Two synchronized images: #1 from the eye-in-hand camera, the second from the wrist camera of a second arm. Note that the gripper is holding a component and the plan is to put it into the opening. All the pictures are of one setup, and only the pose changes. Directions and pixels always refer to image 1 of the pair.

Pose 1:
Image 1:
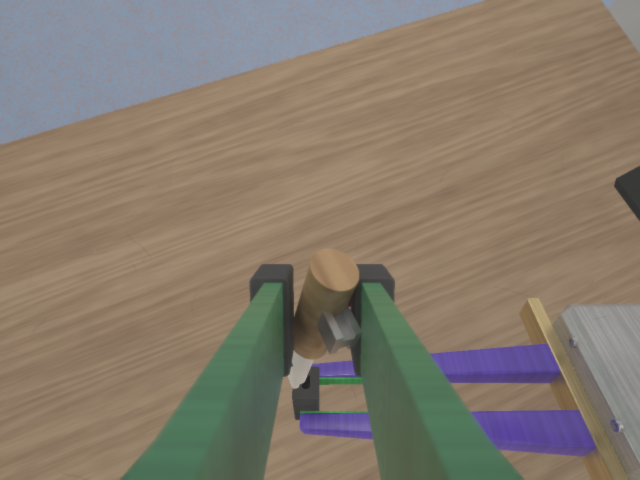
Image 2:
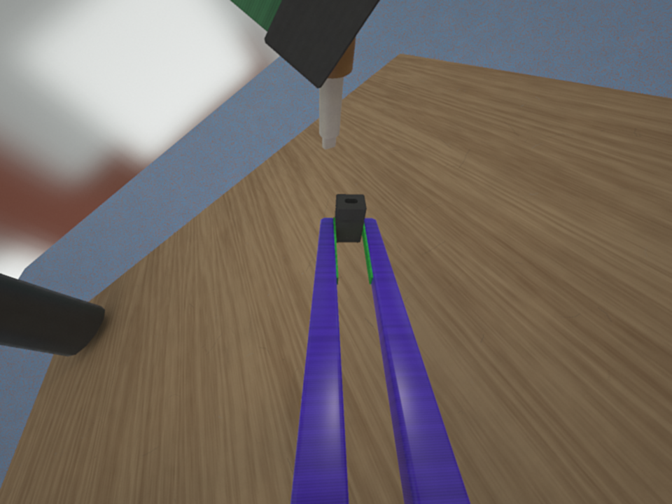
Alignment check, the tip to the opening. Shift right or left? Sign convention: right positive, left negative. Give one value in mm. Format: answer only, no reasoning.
4.5

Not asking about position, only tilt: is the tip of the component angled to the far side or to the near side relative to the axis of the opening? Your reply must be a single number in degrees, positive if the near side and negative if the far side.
-2

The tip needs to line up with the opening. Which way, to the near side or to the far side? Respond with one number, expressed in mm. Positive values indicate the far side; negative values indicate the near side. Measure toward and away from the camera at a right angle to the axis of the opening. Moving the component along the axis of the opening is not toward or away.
10.2

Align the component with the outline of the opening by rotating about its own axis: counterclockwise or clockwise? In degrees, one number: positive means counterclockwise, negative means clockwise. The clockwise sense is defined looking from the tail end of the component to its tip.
-24

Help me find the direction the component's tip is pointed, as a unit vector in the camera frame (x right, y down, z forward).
[-0.21, 0.69, 0.69]

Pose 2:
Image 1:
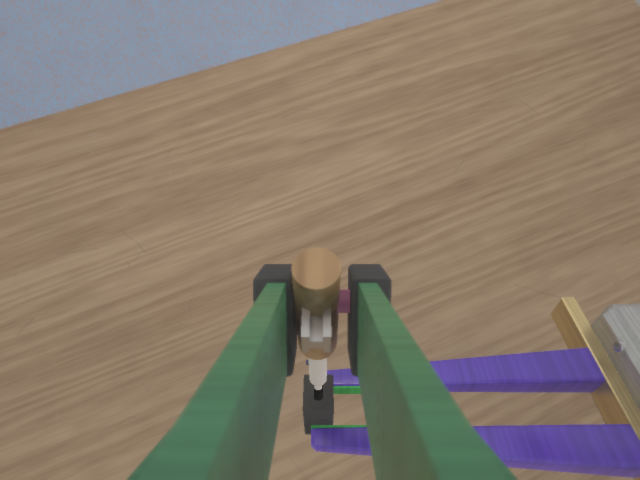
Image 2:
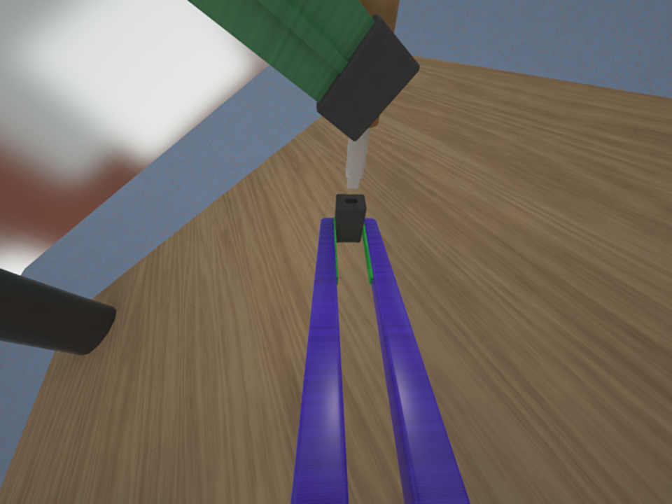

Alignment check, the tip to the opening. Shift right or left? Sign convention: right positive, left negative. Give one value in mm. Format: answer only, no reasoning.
0.0

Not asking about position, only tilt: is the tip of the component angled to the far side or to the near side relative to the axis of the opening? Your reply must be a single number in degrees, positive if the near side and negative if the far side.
0

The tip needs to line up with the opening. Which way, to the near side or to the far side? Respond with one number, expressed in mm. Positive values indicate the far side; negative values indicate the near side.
0.0

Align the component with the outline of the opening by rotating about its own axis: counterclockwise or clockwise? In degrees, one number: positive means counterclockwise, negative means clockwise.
0

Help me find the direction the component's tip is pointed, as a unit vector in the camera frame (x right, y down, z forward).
[0.00, 0.71, 0.70]
